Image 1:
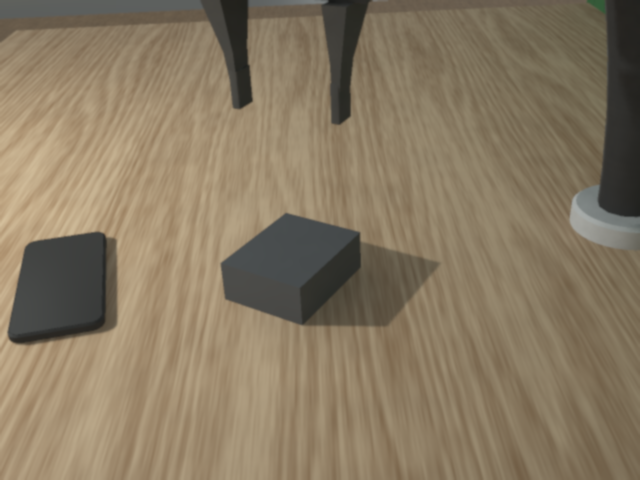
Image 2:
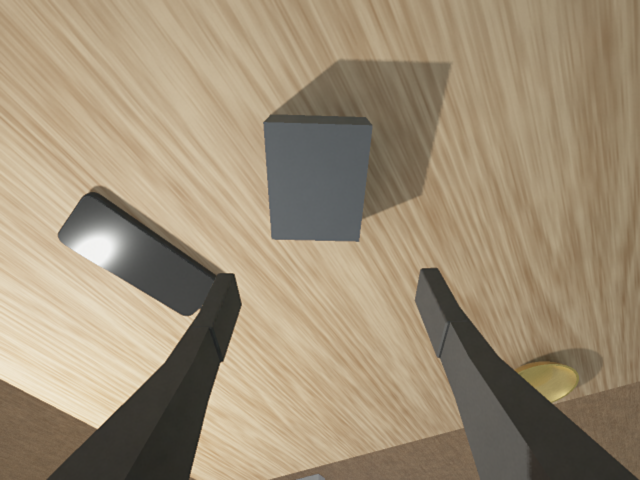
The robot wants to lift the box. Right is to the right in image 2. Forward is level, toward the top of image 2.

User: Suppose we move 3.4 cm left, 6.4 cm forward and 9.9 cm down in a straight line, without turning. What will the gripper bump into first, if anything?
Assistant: Nothing
